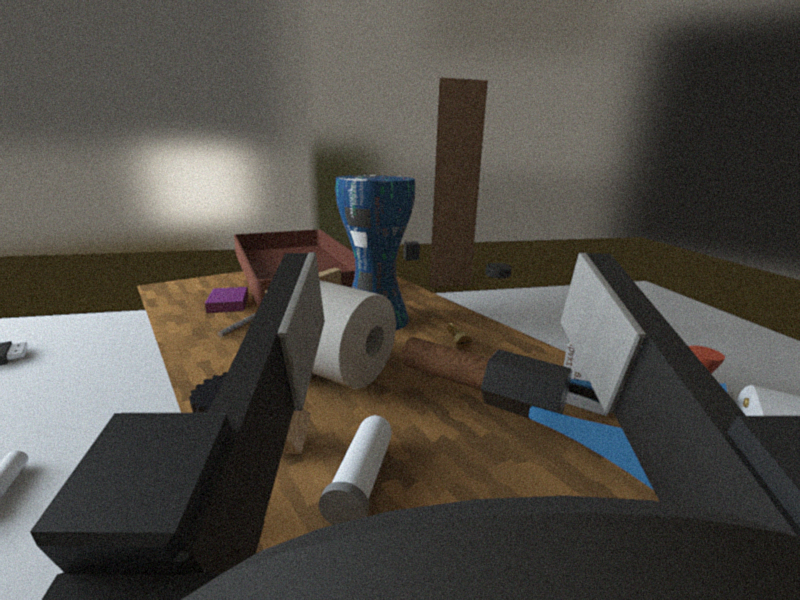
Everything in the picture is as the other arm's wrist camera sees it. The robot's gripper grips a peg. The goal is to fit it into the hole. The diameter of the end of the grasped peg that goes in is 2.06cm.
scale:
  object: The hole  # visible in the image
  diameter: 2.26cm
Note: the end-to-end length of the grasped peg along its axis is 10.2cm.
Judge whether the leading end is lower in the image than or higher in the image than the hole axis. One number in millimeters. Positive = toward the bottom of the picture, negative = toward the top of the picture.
-0.1
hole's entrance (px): (374, 341)
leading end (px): (409, 351)
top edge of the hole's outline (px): (379, 326)
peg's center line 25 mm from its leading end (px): (442, 361)
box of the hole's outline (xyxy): [365, 325, 383, 356]
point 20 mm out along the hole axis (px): (398, 348)
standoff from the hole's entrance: 28.4 mm
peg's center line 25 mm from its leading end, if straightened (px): (441, 361)
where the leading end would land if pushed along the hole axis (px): (374, 341)
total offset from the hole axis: 0.1 mm
